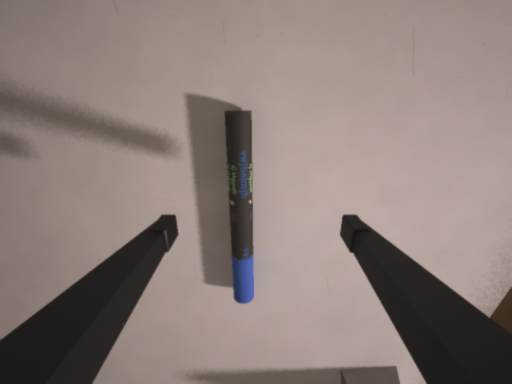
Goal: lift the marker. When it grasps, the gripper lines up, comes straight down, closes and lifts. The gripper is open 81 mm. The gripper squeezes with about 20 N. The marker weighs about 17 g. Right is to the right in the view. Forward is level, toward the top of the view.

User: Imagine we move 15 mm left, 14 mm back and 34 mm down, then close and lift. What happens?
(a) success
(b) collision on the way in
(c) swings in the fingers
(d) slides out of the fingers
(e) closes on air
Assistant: e

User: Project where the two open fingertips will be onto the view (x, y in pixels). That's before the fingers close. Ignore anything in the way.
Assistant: [173, 219] and [299, 219]

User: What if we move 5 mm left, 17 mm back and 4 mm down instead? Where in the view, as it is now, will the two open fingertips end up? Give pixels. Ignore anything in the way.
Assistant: [174, 250] and [325, 250]

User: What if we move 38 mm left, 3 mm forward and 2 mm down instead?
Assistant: [102, 217] and [263, 217]
